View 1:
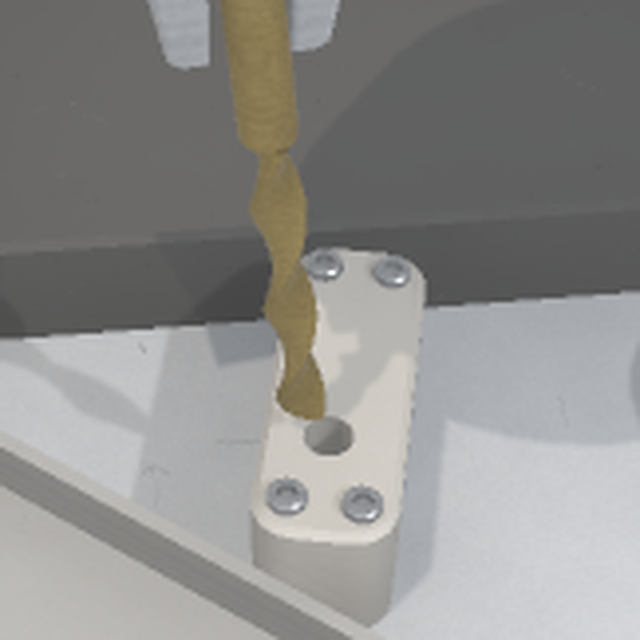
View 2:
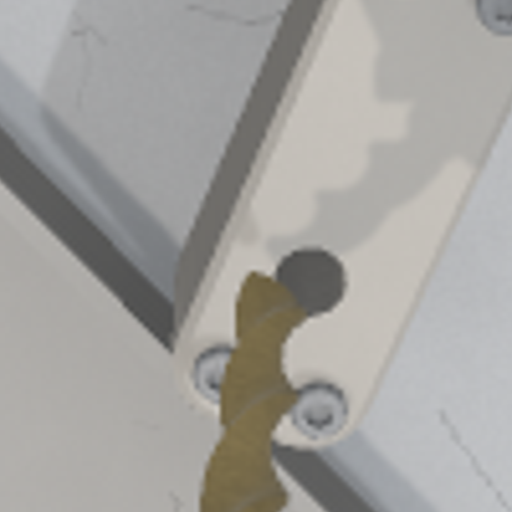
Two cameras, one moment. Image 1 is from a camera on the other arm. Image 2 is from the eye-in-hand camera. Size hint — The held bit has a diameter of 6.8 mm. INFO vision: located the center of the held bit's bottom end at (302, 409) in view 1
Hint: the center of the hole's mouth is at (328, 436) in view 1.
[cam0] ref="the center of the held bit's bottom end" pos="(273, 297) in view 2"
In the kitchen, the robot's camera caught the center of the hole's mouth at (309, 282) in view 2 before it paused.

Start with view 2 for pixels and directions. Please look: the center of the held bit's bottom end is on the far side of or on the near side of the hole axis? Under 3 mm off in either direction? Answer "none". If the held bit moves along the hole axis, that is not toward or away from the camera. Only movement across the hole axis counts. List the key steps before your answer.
View 2: leading end at (273, 297), hole at (309, 282)
View 1: leading end at (302, 409), hole at (328, 436)
Let g be the gap along the axis, d the offset away from view 2's camera, and s the offset to the right in view 2
s ≈ -3.5 mm
In view 2 it looks 1.0 mm out along the axis: 0.39 g + 0.92 d + 0.02 s = 1.0
In view 1 it looks 3.5 mm out along the axis: 0.64 g - 0.7 d + 0.31 s = 3.5
Solving: g = 5.8 mm, d = -1.3 mm
Final answer: none
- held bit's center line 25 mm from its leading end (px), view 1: (286, 279)
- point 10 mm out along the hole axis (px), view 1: (330, 388)
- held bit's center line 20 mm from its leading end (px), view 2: (260, 392)
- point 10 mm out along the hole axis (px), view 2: (315, 325)
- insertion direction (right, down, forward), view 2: [0.00, -0.29, 0.96]
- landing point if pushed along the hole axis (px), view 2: (271, 273)
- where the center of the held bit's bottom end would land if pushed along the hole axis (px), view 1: (301, 436)
